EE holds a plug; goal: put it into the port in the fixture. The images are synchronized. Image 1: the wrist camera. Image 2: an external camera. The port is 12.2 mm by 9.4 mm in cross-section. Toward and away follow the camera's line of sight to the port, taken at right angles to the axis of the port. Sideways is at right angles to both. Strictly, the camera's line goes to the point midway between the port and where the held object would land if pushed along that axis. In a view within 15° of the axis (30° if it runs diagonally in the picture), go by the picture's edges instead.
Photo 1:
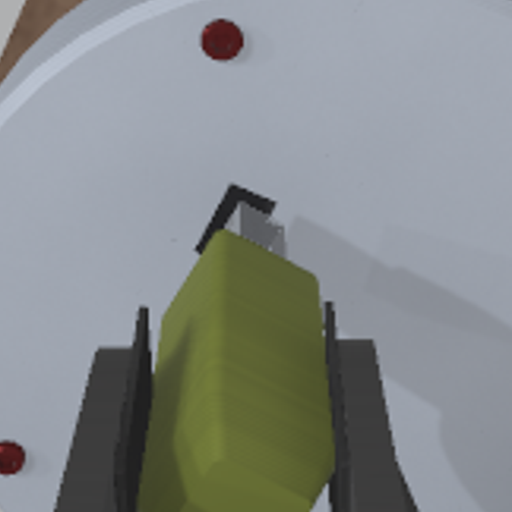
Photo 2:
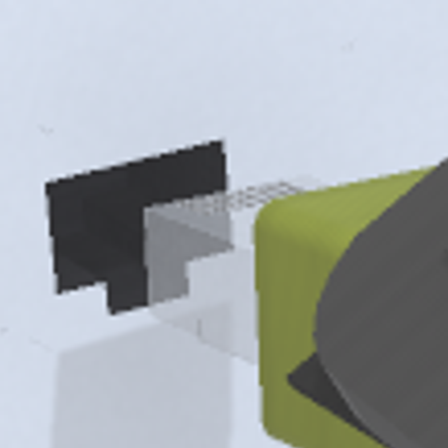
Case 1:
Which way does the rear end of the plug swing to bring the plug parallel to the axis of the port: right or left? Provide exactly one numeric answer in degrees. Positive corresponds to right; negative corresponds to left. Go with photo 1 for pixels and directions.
0
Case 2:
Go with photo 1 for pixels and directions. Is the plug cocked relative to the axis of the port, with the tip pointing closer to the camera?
No
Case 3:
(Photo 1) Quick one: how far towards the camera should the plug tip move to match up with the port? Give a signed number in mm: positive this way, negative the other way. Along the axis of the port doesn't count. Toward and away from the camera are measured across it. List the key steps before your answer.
Photo 1: tip at (240, 246), port at (235, 227)
Photo 2: tip at (226, 244), port at (140, 216)
Let g be the gap along the axis, d the offset away from photo 1's camera, and s the offset to the right in photo 1
s ≈ 0.8 mm
In photo 1 it looks 2.5 mm out along the axis: 0.51 g + 0.86 d = 2.5
In photo 2 it looks 5.3 mm out along the axis: 0.51 g - 0.37 d + 0.78 s = 5.3
Solving: g = 7.9 mm, d = -1.8 mm
=> -1.8
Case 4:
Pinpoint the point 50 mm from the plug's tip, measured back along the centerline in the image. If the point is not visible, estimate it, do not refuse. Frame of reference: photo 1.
(237, 479)
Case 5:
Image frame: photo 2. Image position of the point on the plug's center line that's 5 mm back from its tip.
(271, 261)
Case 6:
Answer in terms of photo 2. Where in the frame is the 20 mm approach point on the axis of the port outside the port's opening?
(291, 308)
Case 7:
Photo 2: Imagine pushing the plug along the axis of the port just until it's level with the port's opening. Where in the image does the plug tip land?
(168, 209)
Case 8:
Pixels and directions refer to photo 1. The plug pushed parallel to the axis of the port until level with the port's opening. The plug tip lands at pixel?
(241, 216)
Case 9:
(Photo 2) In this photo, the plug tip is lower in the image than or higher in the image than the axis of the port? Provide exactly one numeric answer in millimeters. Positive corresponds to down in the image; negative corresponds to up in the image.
-1.3
